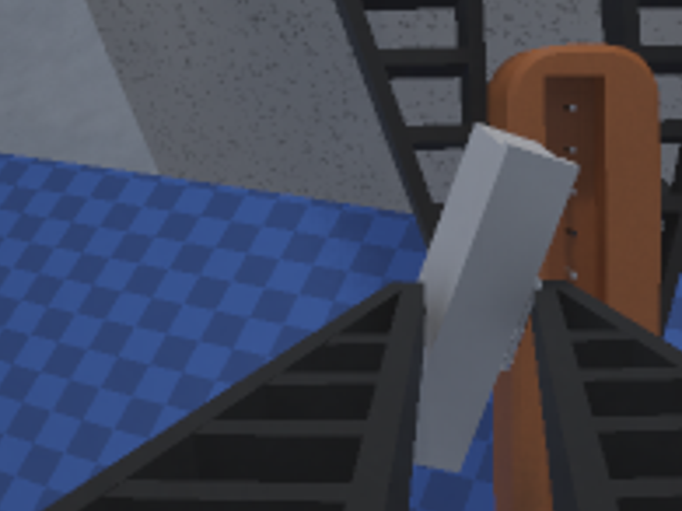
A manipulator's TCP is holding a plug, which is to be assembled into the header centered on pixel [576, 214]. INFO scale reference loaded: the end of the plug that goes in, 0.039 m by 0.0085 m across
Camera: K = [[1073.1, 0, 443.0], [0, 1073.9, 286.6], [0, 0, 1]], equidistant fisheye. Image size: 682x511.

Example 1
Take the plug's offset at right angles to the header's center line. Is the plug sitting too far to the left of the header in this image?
Yes
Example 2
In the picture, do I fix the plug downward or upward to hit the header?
Fix it upward in the picture.
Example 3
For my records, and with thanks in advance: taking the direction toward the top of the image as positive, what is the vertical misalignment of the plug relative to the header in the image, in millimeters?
-6.2 mm
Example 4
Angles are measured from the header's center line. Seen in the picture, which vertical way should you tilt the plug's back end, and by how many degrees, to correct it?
Up, 11.2°
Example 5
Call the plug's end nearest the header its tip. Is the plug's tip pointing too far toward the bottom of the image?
No
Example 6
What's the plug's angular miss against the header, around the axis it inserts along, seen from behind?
19.6 degrees clockwise
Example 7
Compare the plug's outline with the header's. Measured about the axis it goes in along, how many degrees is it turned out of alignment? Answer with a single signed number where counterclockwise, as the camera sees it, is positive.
-19.6 degrees
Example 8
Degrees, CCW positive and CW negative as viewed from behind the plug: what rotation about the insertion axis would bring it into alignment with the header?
19.6°
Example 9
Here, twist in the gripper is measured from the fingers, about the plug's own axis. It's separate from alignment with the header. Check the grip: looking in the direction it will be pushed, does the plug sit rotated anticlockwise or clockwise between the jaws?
It sits rotated clockwise between the jaws.
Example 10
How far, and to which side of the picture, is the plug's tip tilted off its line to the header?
6.1° to the left
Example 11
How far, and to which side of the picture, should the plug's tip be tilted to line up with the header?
6.1° to the right
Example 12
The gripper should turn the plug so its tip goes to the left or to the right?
So the tip goes to the right.
